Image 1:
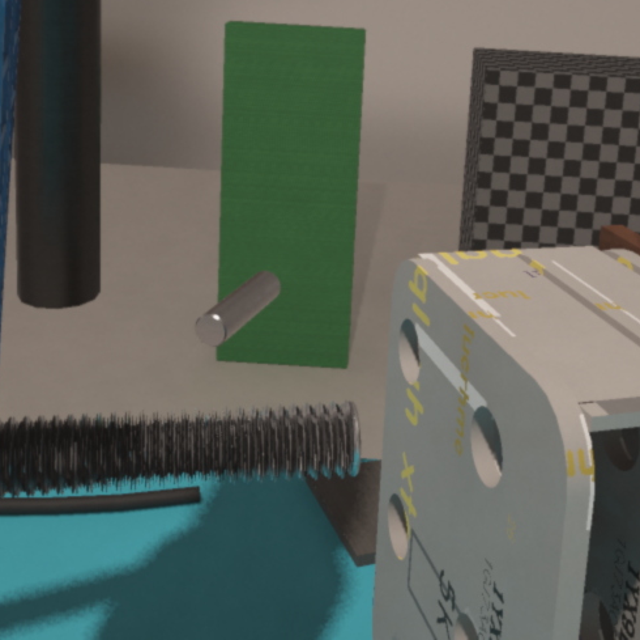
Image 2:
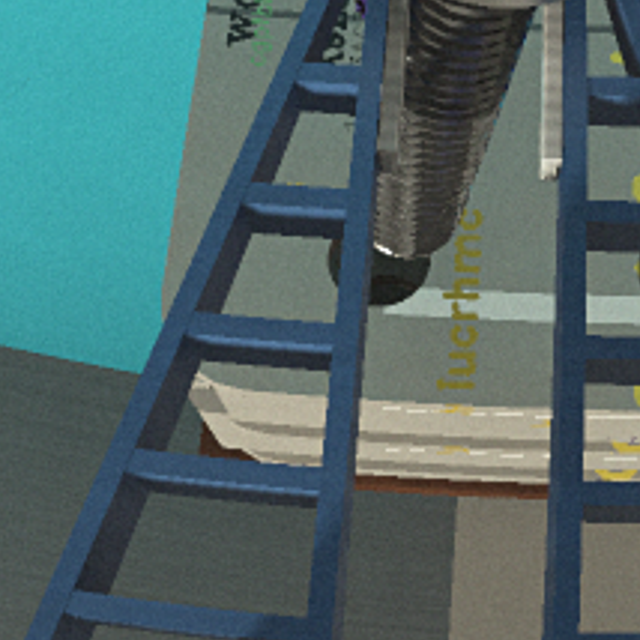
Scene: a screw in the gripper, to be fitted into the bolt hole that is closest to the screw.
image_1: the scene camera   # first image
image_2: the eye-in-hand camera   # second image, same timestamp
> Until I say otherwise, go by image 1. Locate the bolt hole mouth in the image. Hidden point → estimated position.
[486, 446]
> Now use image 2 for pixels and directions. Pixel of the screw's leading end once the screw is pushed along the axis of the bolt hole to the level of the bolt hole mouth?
[410, 272]
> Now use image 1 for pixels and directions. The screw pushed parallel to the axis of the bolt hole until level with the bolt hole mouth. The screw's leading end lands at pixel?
[477, 425]
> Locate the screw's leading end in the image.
[355, 438]
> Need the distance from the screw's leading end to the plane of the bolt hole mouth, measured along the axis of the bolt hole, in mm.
28 mm
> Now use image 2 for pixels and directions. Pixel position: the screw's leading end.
[406, 210]
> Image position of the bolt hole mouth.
[379, 258]
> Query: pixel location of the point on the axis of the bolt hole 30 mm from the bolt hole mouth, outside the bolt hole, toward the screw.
[371, 189]
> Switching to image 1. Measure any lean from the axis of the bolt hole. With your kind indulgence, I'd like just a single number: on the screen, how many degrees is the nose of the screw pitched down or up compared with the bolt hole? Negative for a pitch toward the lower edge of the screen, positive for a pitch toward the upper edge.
-2.6°
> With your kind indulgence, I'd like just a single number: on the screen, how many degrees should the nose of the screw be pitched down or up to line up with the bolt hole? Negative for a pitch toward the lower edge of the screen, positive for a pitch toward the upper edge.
+2.6°
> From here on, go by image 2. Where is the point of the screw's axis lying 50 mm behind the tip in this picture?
[449, 46]
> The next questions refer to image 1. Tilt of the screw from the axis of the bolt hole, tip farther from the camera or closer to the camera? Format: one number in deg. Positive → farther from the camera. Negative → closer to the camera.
-6.1
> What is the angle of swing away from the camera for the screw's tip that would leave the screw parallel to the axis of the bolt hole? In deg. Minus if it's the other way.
+6.1
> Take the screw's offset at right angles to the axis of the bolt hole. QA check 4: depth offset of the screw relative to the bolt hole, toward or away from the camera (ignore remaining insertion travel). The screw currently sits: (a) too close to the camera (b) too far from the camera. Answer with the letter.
b
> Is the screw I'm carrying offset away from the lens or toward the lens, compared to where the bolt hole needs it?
It's offset away from the lens.
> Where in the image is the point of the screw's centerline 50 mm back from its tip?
[111, 451]
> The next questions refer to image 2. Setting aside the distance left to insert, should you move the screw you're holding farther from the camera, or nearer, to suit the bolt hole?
Farther
